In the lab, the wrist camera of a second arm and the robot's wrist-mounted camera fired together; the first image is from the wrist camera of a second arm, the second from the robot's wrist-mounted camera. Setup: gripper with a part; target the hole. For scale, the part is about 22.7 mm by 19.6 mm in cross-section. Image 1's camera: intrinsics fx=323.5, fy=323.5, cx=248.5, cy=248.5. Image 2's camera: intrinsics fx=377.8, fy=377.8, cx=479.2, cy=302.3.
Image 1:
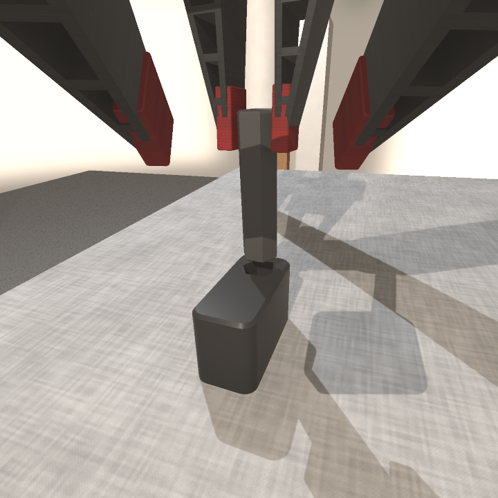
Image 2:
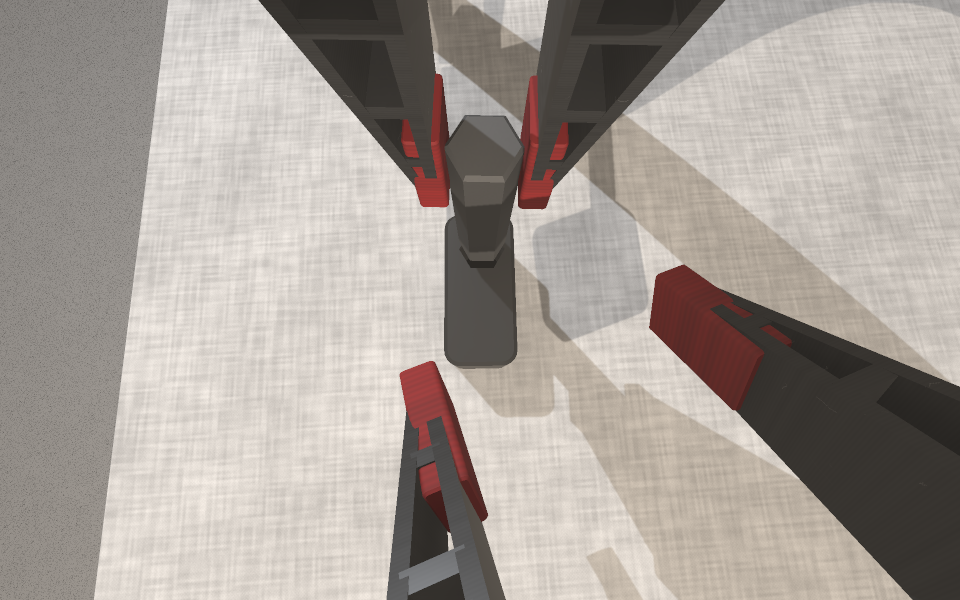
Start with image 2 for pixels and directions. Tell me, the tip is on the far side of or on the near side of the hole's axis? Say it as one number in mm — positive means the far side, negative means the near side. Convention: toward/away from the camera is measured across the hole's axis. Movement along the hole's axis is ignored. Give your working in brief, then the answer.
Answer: Image 2: tip at (482, 242), hole at (481, 248)
Image 1: tip at (260, 255), hole at (260, 267)
Let g be the gap along the axis, d the offset away from image 2's camera, and s the offset to the right in image 2
s ≈ 0.0 mm
In image 2 it looks 3.2 mm out along the axis: 0.34 g + 0.94 d = 3.2
In image 1 it looks 8.1 mm out along the axis: 0.88 g + 0.44 d - 0.17 s = 8.1
Solving: g = 9.2 mm, d = 0.1 mm
Answer: 0.1
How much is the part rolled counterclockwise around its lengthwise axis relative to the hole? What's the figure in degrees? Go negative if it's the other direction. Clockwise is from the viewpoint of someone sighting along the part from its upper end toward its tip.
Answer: -2
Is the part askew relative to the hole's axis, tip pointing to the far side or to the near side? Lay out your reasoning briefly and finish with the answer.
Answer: Tip at (482, 242)
50 mm back along its center line: (483, 200)
If it were straight, that would be at (483, 193)
The difference has a component of 7.3 px to the near side
At about 2.52 px/mm, that's 7.3 / 2.52 = 2.9 mm
Its upper end leans asin(2.9 / 50) = 3° that way, so its tip points to the far side
Answer: Far side
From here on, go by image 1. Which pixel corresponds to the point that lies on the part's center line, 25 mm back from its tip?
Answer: (259, 219)
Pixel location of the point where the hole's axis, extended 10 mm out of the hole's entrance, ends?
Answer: (259, 254)
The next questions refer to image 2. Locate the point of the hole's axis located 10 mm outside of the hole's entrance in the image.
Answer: (482, 241)
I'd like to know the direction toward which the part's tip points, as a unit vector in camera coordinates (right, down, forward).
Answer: [0.00, 0.14, 0.99]
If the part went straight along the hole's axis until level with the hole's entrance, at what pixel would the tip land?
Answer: (481, 248)
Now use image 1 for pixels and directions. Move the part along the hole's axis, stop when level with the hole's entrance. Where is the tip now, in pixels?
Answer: (260, 267)
